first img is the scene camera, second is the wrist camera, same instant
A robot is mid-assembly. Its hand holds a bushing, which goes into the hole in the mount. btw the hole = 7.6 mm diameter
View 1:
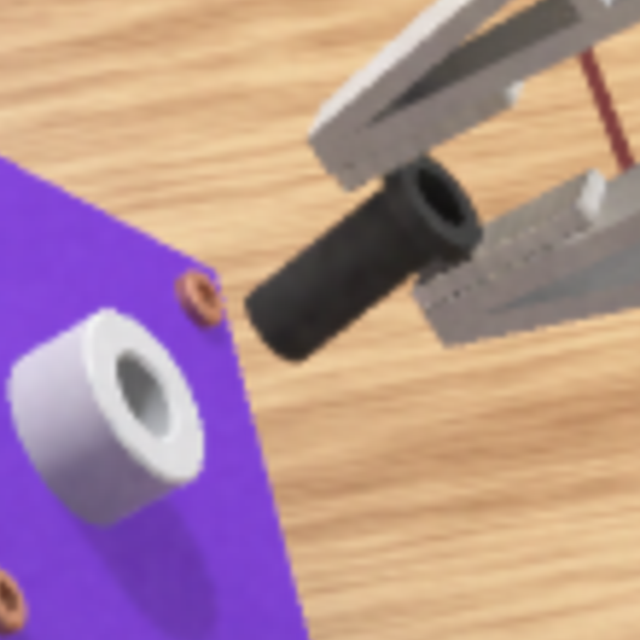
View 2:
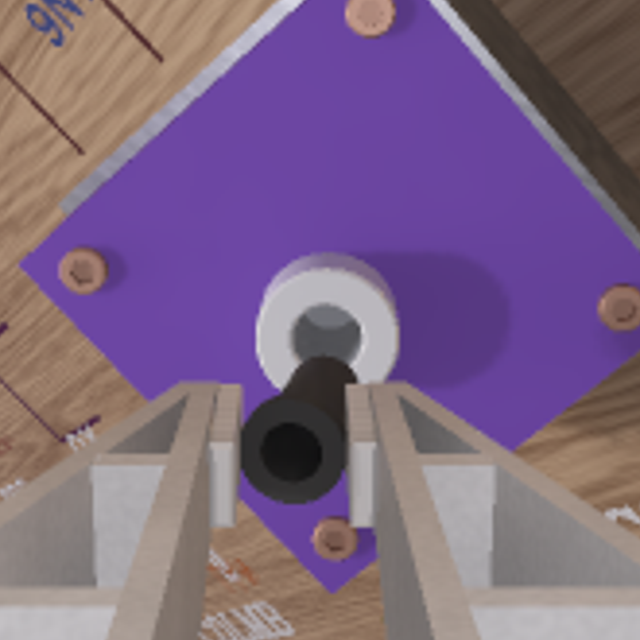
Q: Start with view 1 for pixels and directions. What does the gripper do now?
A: Tilt the bushing's tail end 8° down in the image and 2° farther from the camera, pivoting on its leading end. Shift the bushing 1 mm farther from the camera. Then guide it straight in.
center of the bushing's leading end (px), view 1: (276, 327)
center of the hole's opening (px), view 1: (147, 395)
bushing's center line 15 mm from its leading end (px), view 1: (406, 224)
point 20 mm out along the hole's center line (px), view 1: (337, 287)
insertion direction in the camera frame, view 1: [-0.76, 0.51, 0.40]
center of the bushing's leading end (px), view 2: (324, 390)
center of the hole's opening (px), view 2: (327, 340)
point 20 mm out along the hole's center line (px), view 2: (324, 395)
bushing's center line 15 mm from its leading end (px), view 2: (298, 438)
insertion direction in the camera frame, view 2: [0.04, -0.28, 0.96]
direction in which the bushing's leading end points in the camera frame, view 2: [0.18, -0.28, 0.94]
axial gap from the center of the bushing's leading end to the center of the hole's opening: 14 mm
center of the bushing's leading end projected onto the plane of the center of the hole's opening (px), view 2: (327, 352)
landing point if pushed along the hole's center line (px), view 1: (143, 402)
